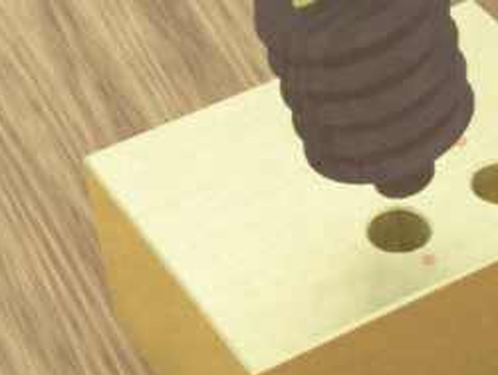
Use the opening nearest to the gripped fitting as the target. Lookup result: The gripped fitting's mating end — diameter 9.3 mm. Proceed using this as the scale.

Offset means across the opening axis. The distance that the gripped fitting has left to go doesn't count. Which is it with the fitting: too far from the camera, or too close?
Too close to the camera, 1.4 mm.
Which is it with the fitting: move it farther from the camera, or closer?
Move it farther from the camera, 1.4 mm.
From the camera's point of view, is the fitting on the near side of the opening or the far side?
The near side.
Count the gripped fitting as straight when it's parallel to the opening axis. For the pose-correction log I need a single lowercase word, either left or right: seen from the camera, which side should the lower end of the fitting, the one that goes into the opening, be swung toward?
left
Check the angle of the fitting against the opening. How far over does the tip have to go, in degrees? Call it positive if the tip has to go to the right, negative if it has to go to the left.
-16.1°
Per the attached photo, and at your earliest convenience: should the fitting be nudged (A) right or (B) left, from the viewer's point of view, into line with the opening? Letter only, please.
B
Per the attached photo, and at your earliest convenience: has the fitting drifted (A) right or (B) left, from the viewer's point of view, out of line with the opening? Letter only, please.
A
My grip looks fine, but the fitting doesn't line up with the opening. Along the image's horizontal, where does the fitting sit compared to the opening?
To the right of it.
